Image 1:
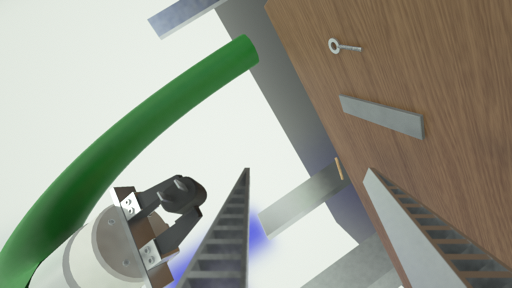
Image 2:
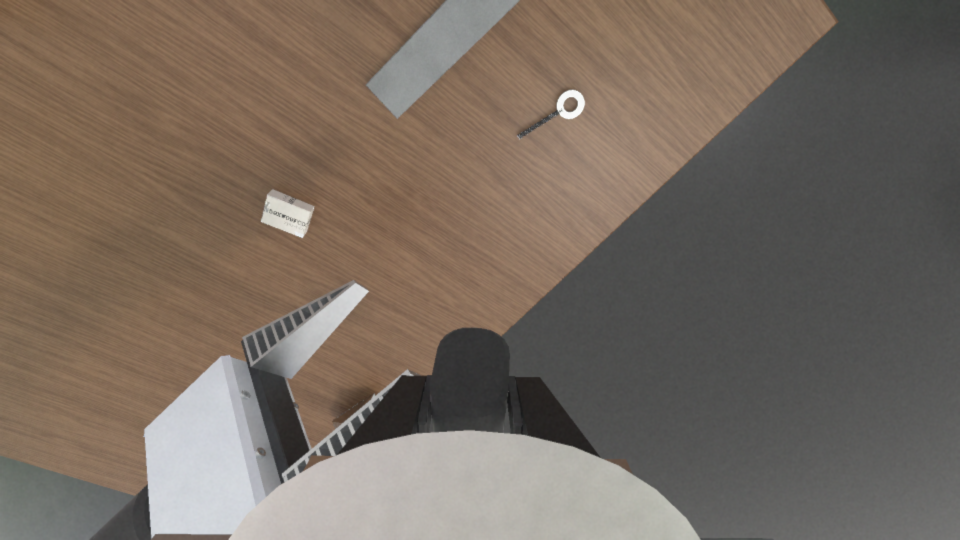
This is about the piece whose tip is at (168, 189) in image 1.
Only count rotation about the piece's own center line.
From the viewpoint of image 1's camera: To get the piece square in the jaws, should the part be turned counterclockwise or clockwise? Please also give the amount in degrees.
clockwise, 5 degrees
